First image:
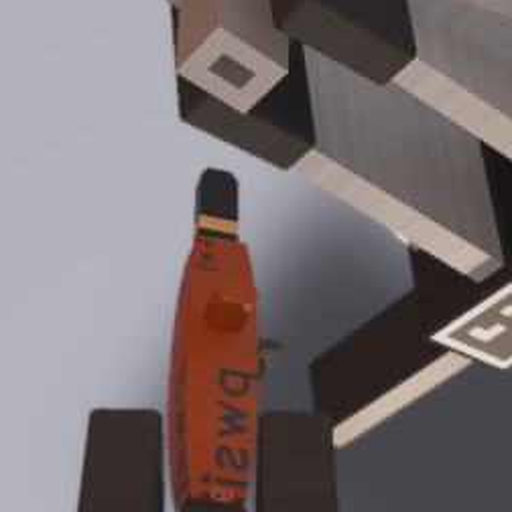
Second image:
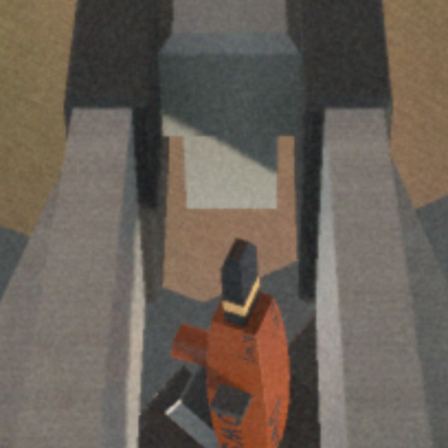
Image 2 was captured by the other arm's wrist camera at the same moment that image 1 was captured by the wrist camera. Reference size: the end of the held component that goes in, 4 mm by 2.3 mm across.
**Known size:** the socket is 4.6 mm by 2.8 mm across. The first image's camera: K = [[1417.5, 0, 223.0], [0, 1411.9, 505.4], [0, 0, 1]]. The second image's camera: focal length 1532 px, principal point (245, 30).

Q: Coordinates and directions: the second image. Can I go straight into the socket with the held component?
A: No. Tilt the held component's back end 3 degrees left and 3 degrees to the far side, pivoting on its tip. Twist it 21 degrees clockwise, as seen from its back end. Move the held component 0.001 m to the near side. Then guide it straight in.
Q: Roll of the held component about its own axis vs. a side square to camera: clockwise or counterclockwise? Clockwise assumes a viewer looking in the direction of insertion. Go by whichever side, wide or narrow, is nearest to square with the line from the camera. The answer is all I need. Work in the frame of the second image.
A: Counterclockwise
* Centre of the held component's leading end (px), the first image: (217, 173)
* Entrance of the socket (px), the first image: (231, 71)
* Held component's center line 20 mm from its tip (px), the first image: (213, 334)
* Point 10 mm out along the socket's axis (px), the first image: (229, 136)
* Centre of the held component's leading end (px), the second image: (237, 249)
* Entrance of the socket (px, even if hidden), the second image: (232, 163)
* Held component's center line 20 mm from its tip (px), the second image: (246, 358)
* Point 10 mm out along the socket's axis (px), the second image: (232, 225)
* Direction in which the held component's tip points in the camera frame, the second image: [-0.05, -0.69, -0.72]
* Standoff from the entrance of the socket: 0.016 m
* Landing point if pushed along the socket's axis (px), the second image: (236, 154)
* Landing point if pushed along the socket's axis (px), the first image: (221, 69)
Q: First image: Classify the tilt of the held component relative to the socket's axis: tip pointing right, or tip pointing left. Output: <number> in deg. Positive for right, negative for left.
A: -1
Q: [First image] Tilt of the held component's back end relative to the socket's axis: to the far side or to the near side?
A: Far side
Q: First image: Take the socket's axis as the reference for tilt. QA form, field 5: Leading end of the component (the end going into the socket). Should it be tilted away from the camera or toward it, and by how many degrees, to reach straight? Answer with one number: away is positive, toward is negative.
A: 4°
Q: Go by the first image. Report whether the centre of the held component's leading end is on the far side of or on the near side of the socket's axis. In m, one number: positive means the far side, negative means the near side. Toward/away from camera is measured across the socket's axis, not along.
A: 0.000
